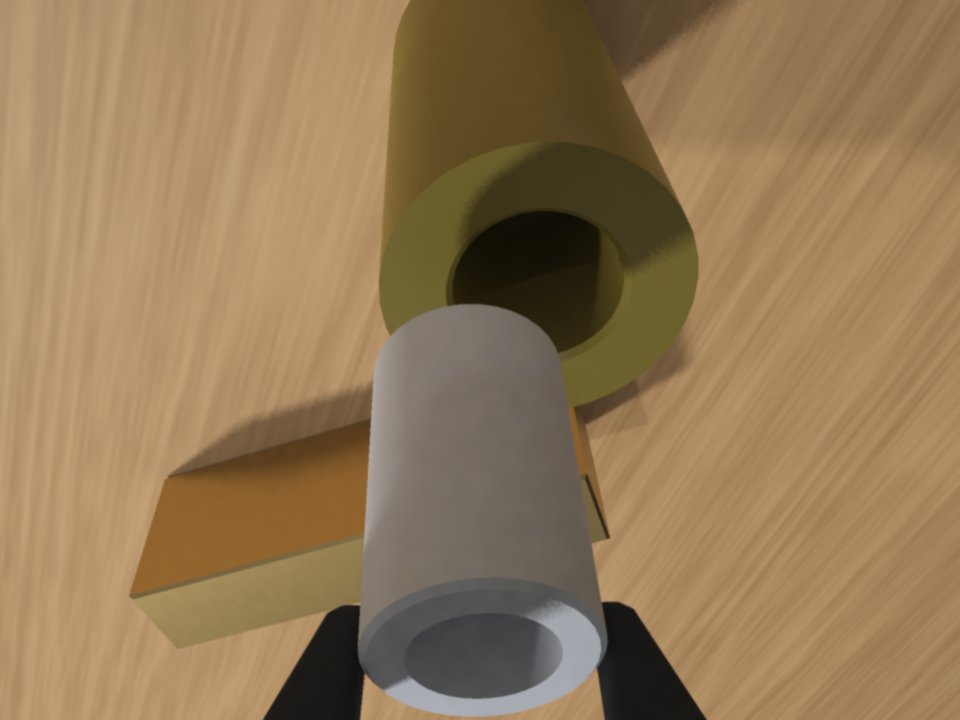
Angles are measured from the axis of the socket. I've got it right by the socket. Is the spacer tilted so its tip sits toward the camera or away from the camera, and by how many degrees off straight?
Tip toward the camera, 3.8°
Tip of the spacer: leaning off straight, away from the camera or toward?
Toward
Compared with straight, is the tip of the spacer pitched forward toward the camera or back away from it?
The tip is pitched forward toward the camera.
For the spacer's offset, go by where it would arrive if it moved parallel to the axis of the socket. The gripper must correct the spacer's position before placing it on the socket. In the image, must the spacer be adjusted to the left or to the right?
To the right
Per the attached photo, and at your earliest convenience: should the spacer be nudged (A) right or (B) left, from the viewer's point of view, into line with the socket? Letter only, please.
A
